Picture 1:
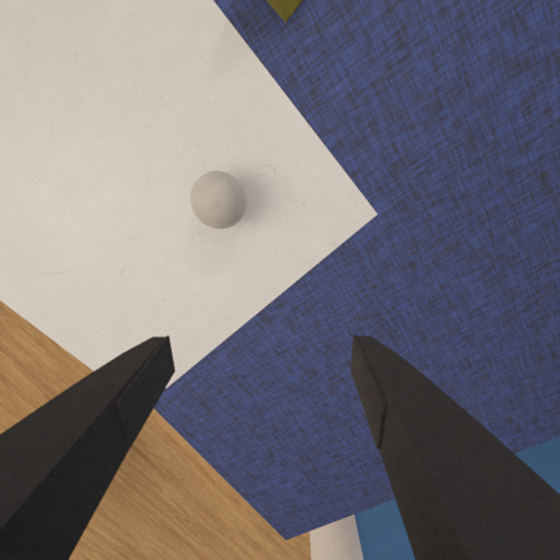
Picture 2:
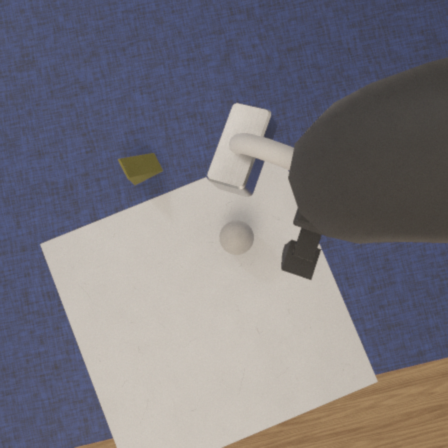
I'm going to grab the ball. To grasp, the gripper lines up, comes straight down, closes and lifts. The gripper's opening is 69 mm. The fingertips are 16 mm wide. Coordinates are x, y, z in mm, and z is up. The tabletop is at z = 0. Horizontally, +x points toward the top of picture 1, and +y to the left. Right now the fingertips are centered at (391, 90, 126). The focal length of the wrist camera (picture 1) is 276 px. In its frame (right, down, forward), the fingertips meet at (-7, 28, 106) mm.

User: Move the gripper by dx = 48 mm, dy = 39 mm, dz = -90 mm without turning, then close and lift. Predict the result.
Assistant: It slips out of the fingers as they lift.

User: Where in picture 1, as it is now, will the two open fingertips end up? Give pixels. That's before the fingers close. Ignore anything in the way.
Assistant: (157, 205) and (264, 204)

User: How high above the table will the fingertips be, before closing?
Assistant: 36 mm
